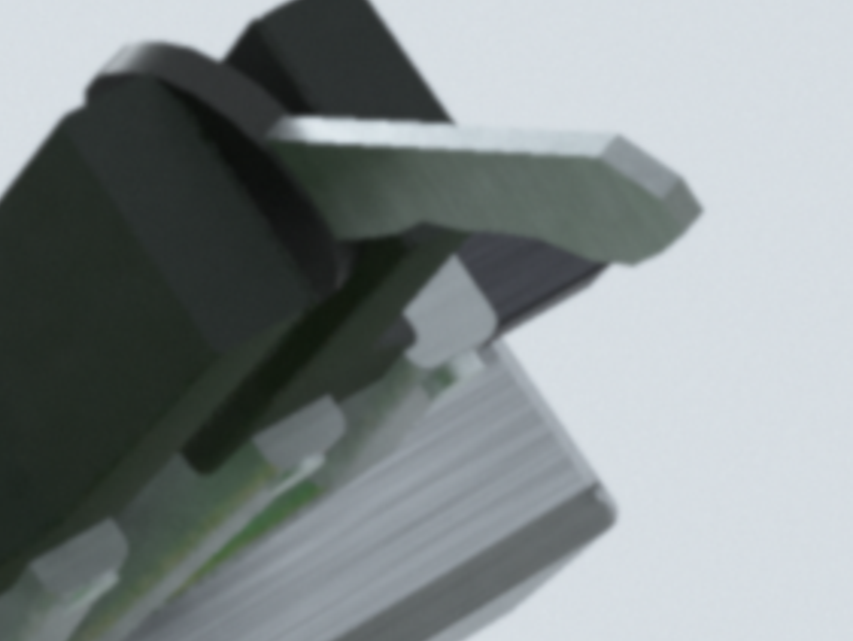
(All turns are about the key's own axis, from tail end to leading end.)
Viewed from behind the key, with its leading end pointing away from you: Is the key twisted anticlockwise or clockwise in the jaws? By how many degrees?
clockwise, 18 degrees
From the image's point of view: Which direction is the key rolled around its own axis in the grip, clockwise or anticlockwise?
anticlockwise
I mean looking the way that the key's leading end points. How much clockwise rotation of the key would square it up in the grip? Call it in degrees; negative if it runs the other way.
-18
